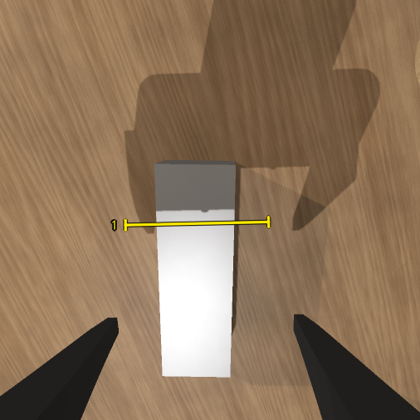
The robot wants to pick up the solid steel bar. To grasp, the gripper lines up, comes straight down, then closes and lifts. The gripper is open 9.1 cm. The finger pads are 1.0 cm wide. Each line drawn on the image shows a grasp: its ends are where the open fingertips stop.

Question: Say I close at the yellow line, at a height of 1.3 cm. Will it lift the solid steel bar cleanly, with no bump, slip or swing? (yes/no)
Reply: no
